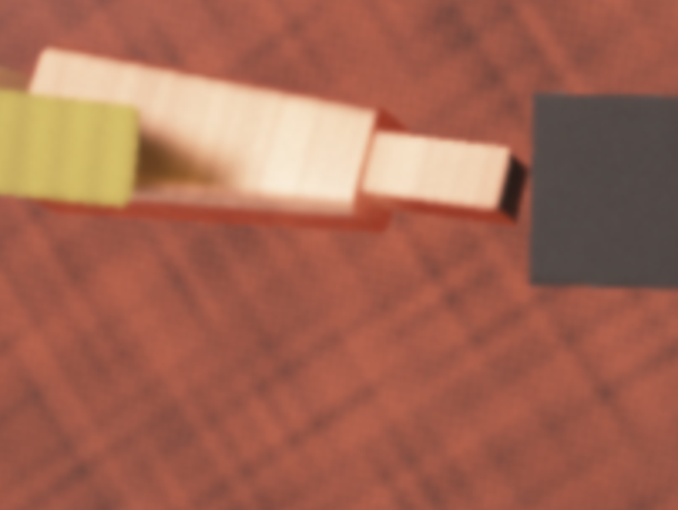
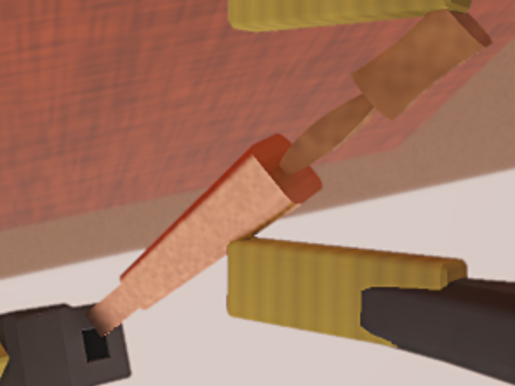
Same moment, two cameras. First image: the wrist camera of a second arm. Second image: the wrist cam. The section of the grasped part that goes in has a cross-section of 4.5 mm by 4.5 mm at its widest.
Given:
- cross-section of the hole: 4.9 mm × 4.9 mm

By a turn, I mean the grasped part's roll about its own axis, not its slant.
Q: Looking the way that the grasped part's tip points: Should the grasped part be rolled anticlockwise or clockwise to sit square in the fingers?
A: Clockwise
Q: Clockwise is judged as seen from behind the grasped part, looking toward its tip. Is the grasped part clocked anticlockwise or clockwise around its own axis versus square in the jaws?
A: Anticlockwise
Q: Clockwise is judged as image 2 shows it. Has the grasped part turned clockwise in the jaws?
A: No
